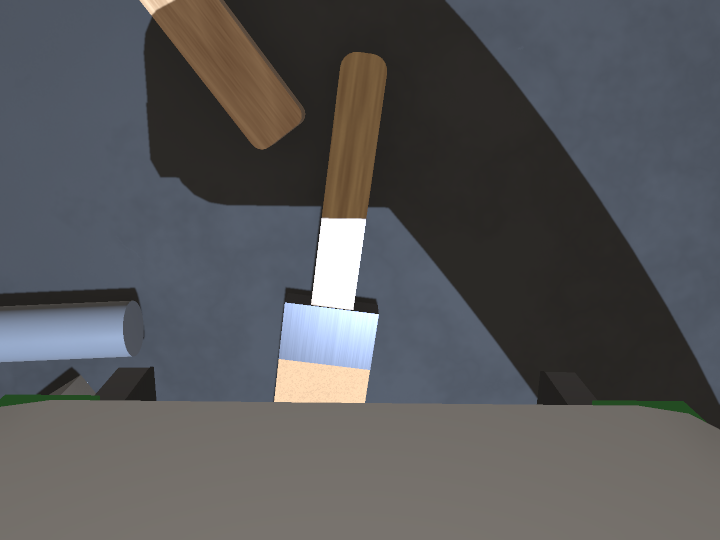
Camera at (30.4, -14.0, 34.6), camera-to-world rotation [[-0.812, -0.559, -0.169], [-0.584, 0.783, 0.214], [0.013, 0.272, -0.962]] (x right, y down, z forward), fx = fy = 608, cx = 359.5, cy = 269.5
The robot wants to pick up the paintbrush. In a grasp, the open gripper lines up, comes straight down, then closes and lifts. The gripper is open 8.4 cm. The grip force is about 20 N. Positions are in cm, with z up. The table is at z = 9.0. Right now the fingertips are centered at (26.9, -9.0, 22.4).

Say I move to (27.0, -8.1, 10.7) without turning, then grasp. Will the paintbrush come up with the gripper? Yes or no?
No

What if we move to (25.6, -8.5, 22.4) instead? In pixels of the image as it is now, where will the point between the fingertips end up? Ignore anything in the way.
(382, 433)

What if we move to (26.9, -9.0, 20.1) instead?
(348, 345)

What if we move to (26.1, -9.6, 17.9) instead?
(384, 314)
